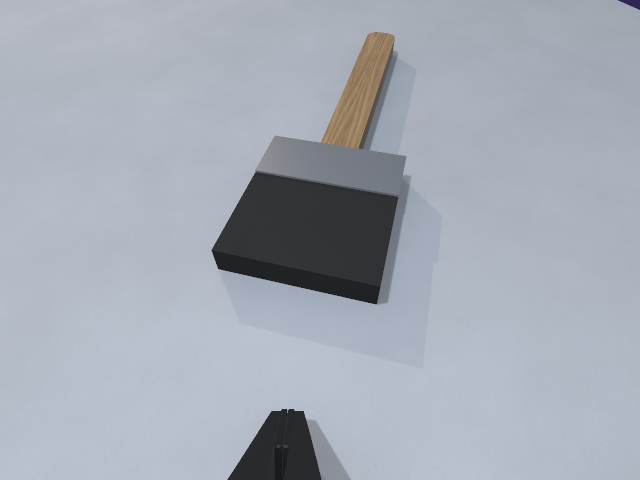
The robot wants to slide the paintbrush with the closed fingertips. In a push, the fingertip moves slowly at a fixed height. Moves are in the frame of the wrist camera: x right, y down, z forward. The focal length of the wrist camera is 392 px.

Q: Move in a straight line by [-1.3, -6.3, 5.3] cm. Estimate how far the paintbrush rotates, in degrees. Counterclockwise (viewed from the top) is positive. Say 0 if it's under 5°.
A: -9

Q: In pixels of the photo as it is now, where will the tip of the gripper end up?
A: [268, 217]

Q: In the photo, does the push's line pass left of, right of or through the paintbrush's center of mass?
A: Left of it
